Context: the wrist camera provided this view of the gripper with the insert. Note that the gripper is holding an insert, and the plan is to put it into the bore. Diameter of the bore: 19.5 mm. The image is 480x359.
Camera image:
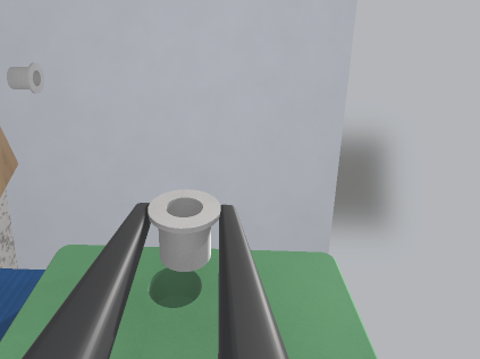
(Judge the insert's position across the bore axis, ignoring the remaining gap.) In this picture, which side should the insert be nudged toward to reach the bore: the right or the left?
It should be nudged toward the left.
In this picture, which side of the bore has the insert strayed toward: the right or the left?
It has strayed toward the right.
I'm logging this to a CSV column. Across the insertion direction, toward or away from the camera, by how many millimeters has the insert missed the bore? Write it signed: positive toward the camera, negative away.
-7.8
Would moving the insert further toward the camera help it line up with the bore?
Yes
